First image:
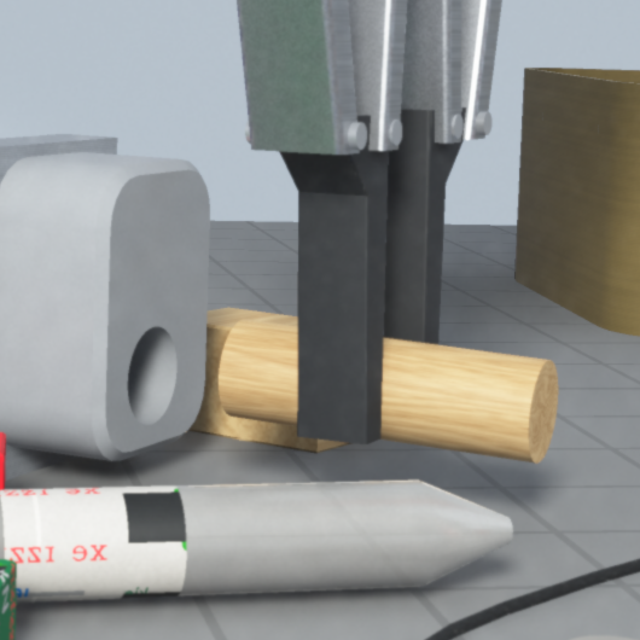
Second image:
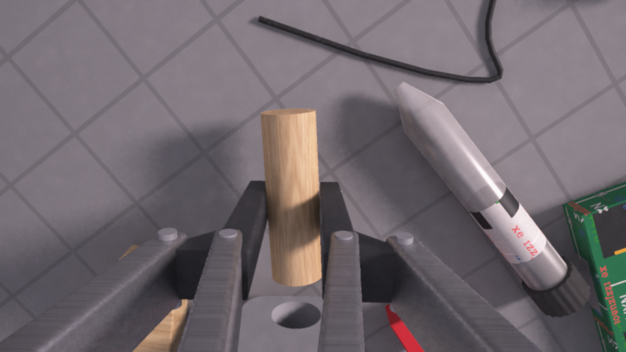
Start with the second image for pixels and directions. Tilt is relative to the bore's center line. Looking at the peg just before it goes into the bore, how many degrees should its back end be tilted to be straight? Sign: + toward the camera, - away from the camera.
+2°

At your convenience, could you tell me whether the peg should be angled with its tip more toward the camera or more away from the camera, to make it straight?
Away

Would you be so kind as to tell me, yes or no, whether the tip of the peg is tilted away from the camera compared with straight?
No

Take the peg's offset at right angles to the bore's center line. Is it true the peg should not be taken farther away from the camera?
No

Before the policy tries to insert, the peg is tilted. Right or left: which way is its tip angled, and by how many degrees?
Right, 4 degrees

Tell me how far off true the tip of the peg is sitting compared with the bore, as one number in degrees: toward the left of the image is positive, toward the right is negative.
-4°

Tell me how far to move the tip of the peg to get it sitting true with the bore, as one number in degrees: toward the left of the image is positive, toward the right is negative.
4°
